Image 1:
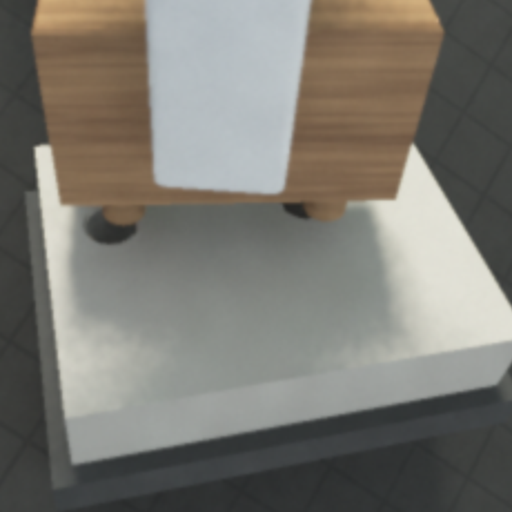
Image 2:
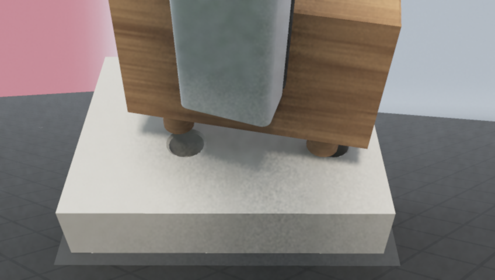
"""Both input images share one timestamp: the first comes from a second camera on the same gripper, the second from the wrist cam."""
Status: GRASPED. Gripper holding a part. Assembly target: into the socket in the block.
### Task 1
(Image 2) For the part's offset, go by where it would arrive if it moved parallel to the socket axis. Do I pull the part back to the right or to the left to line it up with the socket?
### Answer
right
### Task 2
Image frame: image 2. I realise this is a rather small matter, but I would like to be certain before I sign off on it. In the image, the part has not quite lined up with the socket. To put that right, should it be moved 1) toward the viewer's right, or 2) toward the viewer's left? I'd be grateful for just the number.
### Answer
1
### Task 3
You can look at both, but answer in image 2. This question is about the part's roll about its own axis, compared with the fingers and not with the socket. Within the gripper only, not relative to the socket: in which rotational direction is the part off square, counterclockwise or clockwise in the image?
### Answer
Counterclockwise
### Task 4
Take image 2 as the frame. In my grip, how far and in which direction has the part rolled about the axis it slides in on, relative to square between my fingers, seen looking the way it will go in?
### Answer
7° counterclockwise
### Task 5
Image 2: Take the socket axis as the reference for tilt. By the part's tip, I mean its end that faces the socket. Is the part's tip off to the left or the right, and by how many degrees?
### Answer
The left, 2°
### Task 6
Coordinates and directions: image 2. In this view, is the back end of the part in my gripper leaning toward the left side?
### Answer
No
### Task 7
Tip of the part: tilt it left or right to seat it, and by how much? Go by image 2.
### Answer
Right by 2°
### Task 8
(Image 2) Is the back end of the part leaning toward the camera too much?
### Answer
Yes
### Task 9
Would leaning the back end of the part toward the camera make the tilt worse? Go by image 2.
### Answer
Yes
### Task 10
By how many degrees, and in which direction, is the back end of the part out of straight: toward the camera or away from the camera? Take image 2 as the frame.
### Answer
2°, toward the camera
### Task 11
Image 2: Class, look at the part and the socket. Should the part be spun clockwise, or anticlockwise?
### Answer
anticlockwise
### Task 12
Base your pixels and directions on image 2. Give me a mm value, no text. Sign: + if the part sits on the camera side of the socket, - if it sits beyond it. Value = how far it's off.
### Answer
-1.0
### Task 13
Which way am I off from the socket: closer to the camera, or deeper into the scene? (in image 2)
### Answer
Deeper into the scene.
